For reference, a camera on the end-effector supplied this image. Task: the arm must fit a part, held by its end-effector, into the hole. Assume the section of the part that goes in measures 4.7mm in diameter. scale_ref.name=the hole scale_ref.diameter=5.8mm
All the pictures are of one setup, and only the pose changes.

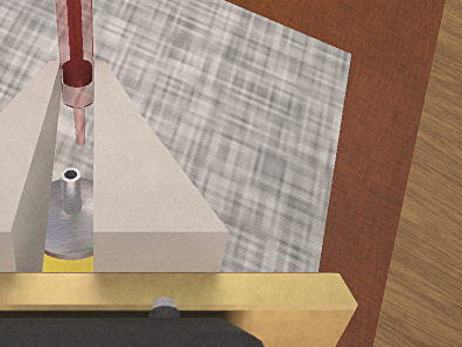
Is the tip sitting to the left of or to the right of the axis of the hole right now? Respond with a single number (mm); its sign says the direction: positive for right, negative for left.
5
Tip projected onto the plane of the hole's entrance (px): (81, 174)

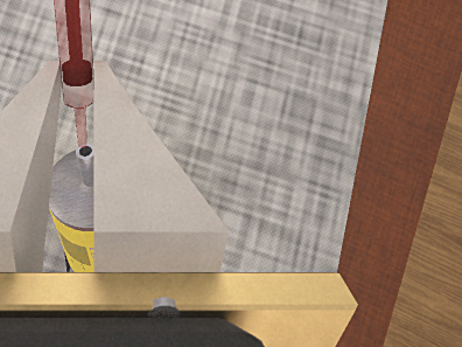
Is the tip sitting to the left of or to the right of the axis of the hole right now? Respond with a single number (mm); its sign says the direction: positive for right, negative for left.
-1
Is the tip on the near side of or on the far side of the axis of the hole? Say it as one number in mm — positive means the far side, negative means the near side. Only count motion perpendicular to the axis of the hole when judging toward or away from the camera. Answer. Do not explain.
-4
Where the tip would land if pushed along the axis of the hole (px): (85, 158)

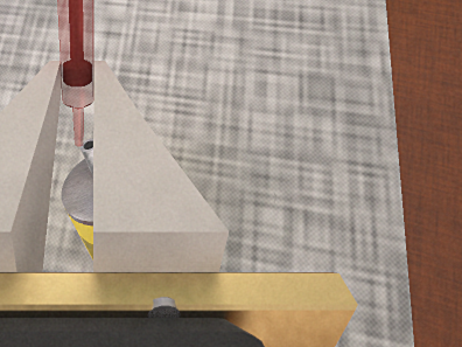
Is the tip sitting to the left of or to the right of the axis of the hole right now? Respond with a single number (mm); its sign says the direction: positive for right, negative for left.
-4
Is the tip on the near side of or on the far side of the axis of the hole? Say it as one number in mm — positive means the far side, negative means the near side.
-9
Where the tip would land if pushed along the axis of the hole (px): (86, 160)

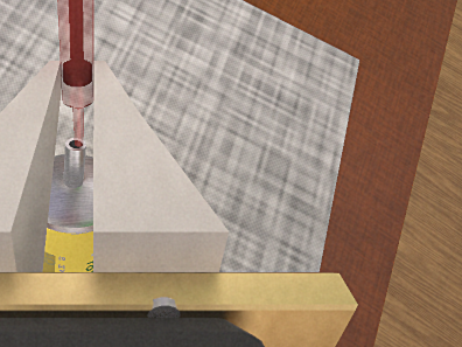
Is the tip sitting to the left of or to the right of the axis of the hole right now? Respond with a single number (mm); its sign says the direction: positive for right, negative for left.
1
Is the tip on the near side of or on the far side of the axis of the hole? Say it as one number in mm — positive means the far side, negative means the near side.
0
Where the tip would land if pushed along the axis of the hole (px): (79, 144)

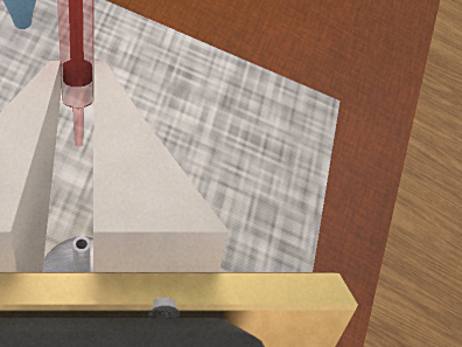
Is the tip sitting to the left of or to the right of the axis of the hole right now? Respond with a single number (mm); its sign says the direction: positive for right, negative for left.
0
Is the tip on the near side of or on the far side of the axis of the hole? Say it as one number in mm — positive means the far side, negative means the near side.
0
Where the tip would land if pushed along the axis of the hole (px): (81, 244)

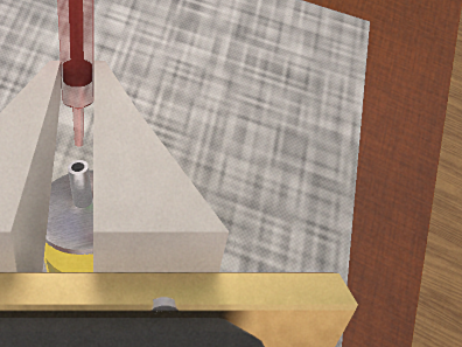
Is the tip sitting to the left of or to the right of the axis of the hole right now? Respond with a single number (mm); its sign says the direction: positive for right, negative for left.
2
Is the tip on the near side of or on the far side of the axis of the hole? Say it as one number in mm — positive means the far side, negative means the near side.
2
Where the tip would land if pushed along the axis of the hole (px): (81, 163)
